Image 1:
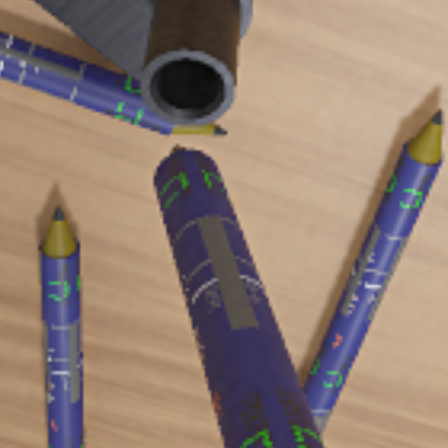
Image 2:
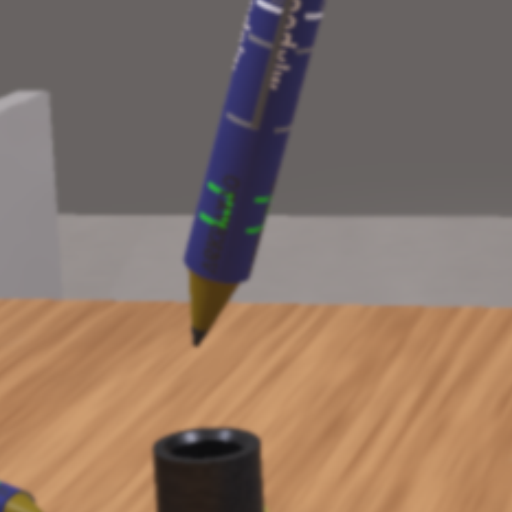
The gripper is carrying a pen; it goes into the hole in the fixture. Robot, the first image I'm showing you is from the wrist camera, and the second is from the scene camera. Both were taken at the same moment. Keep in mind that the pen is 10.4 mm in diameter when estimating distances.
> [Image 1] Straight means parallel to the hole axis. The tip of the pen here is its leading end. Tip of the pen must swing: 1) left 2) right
2

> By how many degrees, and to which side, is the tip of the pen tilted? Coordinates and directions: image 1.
10° to the left

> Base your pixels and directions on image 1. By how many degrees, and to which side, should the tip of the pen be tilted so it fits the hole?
10° to the right

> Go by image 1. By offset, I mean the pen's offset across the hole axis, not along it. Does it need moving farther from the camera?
No.

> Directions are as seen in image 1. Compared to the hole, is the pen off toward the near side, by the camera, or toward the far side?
Toward the far side, 0.7 mm.

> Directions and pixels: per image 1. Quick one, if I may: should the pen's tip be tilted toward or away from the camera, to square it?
Toward

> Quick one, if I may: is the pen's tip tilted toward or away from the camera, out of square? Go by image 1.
Away

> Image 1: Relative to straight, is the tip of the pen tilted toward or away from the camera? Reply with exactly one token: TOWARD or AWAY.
AWAY
